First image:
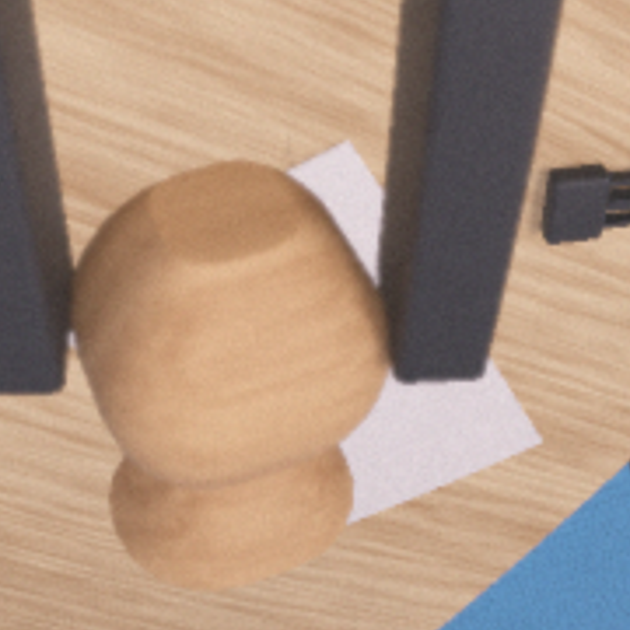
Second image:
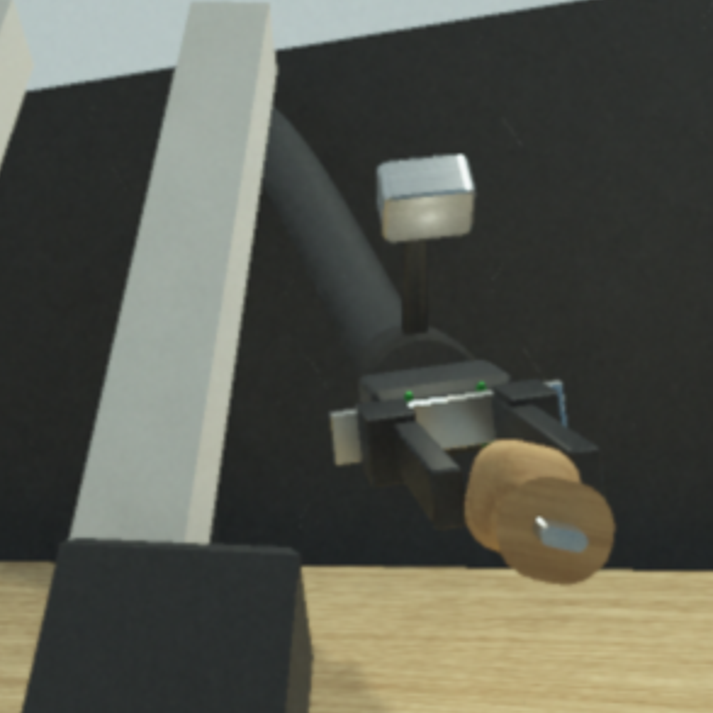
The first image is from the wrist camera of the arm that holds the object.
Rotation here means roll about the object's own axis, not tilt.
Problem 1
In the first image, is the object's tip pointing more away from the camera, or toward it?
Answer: away
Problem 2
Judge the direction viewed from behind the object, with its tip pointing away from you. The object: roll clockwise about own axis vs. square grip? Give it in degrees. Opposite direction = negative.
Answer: -19.8
